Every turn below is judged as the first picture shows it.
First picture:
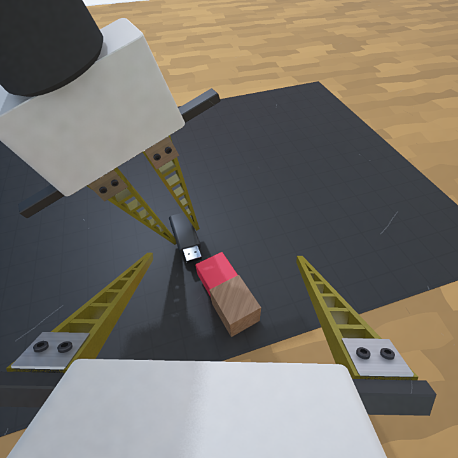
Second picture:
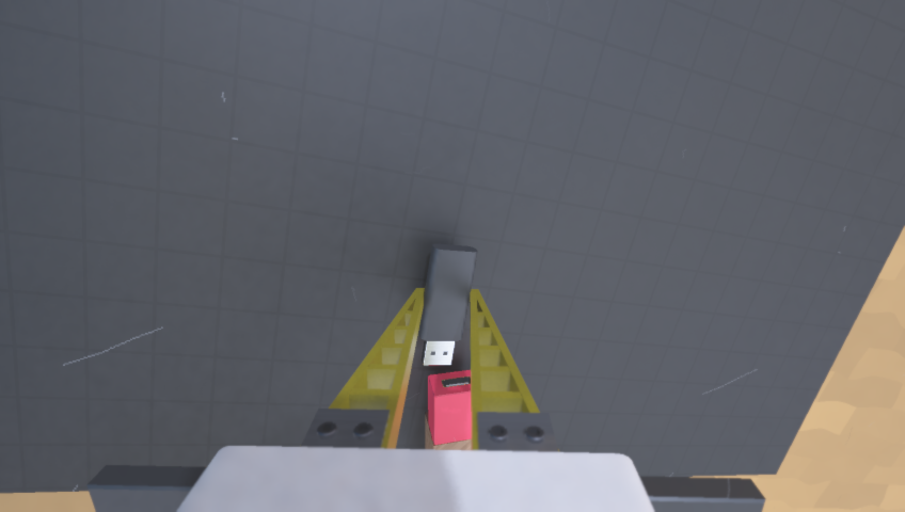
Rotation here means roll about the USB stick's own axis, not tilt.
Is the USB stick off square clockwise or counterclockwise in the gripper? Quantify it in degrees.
17.4° clockwise
